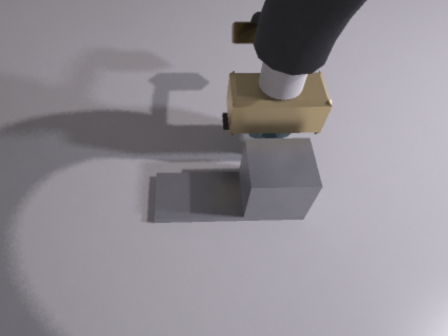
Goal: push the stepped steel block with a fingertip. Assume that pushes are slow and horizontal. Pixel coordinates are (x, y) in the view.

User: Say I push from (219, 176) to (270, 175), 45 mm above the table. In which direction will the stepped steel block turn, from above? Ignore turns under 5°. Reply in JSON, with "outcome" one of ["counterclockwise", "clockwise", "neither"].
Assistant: {"outcome": "neither"}
